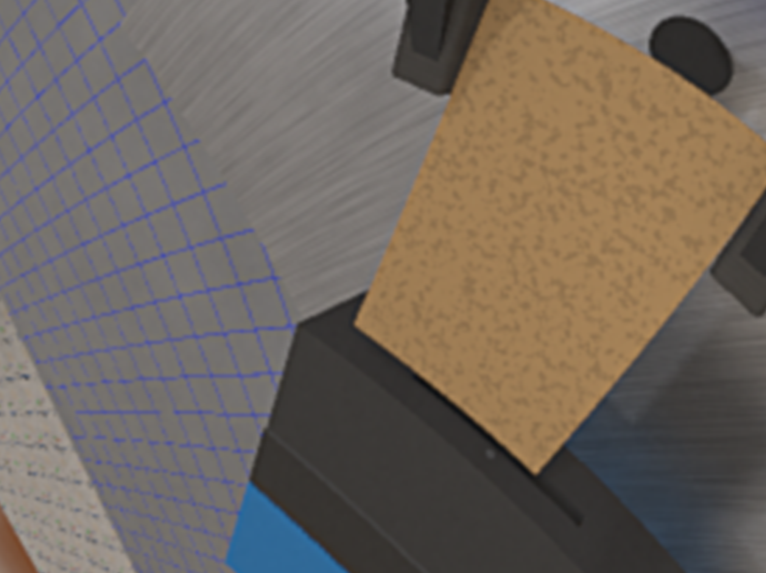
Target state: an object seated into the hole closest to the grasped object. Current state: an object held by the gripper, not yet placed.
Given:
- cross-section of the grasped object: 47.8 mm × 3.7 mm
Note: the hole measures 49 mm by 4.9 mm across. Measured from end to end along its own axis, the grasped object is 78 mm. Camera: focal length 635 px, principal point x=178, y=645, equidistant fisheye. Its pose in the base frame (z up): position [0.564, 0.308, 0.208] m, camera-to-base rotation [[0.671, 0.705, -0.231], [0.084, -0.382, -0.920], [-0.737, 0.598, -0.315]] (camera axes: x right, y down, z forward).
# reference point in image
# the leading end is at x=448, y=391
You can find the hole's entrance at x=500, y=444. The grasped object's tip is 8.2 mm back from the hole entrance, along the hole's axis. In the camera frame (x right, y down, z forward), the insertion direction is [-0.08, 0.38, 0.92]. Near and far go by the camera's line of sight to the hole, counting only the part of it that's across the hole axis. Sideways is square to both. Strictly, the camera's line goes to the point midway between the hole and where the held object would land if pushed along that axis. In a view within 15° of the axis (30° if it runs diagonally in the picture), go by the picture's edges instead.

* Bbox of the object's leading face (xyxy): [354, 320, 541, 474]
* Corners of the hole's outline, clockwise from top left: x=410, y=376, x=421, y=369, x=586, y=517, x=578, y=528
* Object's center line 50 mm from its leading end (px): x=569, y=190
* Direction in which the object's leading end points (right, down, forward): [-0.13, 0.39, 0.91]
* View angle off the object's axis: 56 degrees

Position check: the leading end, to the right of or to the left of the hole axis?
Left

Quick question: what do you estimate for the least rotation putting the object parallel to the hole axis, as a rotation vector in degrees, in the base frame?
[2, 0, 1]

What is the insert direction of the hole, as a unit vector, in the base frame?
[0.00, -1.00, 0.00]

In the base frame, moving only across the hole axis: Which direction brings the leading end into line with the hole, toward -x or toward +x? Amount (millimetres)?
+x, 13.8 mm

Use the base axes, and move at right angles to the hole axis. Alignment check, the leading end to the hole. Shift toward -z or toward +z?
-z

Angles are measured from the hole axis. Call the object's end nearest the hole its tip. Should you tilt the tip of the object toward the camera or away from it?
away

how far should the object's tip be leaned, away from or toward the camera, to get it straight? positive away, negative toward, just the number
+2°

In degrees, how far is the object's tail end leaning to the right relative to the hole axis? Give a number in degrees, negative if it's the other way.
2

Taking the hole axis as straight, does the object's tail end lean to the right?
Yes

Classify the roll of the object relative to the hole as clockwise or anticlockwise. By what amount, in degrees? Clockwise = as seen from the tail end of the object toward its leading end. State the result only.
Anticlockwise, 2 degrees

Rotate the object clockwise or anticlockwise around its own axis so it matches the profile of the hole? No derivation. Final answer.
Clockwise
